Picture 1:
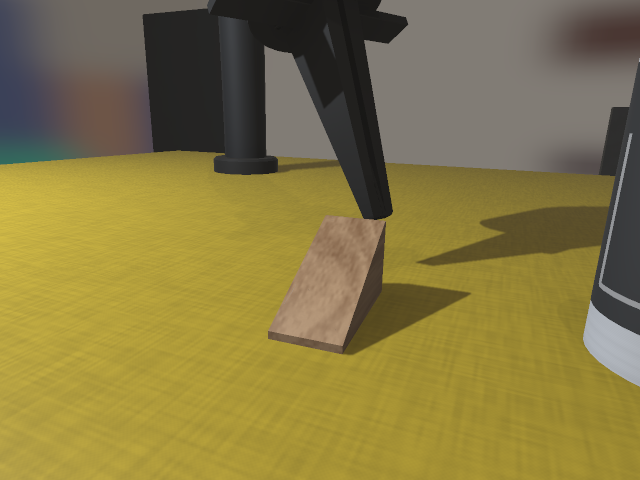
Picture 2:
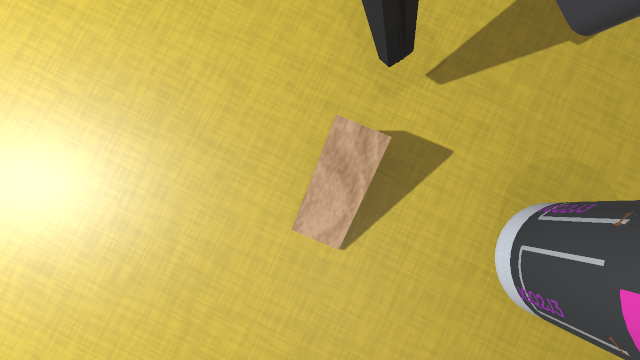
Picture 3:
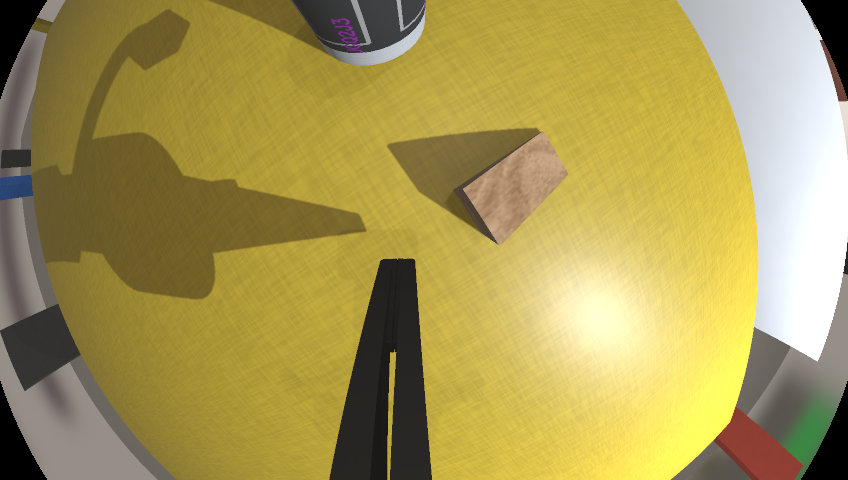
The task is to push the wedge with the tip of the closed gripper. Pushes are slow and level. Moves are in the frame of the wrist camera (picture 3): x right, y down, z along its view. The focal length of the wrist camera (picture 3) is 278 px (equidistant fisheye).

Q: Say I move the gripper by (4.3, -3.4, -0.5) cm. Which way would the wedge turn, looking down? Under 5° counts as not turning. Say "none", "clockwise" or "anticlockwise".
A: clockwise

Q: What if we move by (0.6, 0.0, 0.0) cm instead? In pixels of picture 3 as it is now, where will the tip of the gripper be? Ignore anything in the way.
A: (412, 264)
